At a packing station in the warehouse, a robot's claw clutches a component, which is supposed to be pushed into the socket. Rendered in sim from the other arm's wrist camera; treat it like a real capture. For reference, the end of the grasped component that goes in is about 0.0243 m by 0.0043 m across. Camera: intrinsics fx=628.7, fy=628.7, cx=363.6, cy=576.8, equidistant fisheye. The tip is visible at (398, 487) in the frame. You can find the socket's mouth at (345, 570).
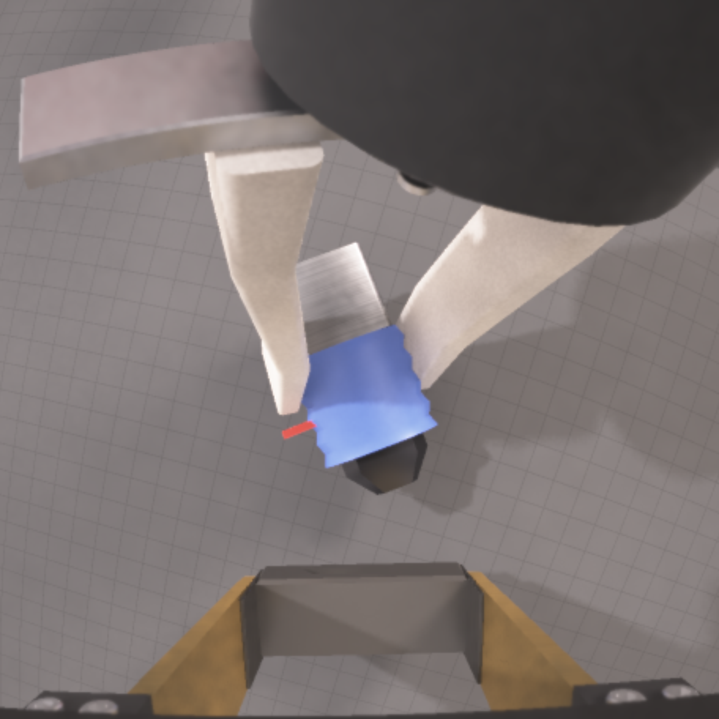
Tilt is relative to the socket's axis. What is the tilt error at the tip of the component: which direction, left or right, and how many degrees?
Right, 20°
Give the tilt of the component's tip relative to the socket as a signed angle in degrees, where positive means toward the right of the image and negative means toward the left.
+20°
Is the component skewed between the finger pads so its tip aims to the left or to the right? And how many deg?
11 degrees right
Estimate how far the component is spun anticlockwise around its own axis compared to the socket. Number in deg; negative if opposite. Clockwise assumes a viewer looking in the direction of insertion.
6
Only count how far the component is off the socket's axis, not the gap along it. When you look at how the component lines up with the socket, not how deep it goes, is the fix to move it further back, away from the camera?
No
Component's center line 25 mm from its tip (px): (365, 402)
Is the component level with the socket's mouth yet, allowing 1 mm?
No
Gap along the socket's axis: 21.3 mm
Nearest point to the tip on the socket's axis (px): (343, 493)
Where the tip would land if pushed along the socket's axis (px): (398, 561)
